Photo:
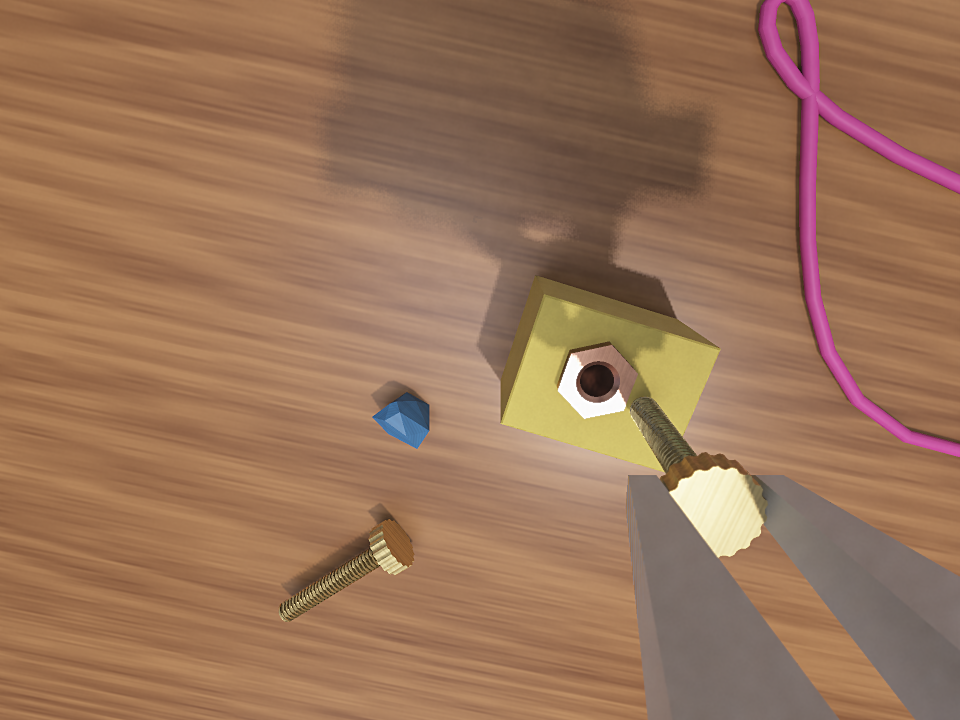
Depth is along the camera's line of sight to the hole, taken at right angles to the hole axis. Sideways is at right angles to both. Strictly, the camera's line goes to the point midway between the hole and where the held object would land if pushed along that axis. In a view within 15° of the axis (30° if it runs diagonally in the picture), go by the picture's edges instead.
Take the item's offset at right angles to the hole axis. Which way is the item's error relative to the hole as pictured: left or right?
Right

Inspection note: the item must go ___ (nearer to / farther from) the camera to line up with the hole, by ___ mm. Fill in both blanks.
Nearer to, 13.4 mm

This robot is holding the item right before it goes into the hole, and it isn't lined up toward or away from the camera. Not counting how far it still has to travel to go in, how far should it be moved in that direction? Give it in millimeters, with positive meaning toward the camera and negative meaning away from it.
+13.4 mm
